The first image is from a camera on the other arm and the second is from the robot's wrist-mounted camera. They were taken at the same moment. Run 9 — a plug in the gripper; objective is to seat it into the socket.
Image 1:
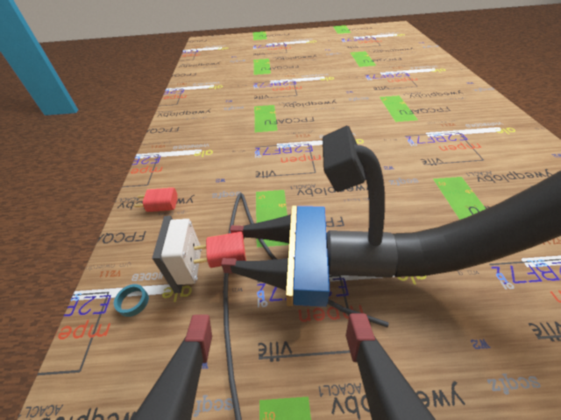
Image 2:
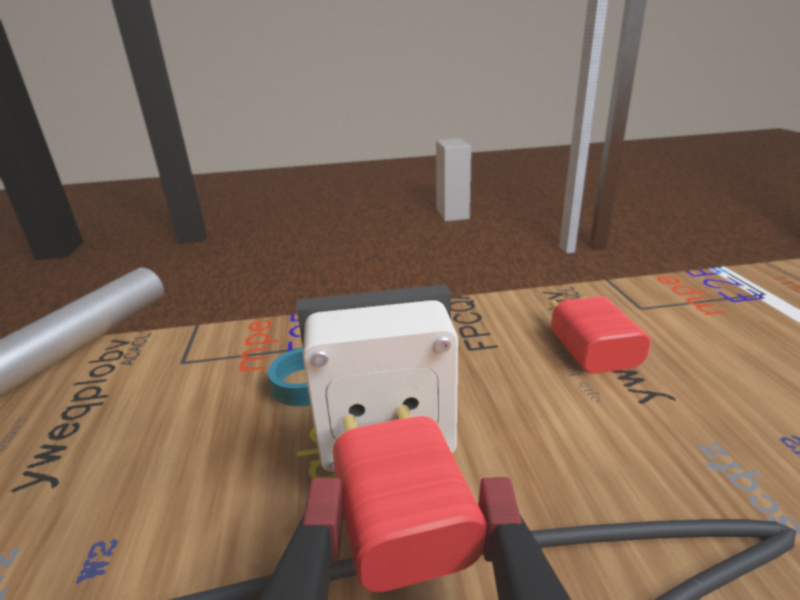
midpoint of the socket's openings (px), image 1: (192, 252)
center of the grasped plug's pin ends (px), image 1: (193, 255)
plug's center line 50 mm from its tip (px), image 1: (238, 247)
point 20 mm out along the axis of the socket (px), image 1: (210, 251)
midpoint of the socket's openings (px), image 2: (384, 407)
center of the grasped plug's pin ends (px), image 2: (375, 413)
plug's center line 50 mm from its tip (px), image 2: (417, 536)
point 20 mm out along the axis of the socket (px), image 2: (390, 448)
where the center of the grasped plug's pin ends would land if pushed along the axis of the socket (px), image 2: (375, 410)
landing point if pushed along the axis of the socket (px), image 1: (192, 255)
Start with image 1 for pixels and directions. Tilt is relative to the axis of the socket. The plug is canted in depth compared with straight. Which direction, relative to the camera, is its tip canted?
Toward the camera
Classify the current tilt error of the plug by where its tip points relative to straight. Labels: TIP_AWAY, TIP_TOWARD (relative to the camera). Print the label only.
TIP_TOWARD
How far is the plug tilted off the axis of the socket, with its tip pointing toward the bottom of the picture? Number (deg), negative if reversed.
6
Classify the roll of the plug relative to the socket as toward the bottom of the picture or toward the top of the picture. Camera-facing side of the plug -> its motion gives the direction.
up
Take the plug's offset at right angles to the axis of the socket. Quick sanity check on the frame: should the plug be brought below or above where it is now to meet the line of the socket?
Above
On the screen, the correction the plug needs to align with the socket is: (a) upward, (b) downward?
(a) upward
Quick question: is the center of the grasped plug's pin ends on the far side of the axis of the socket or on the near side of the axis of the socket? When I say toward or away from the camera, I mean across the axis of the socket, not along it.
near side
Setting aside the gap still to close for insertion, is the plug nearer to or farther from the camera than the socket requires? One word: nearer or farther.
nearer
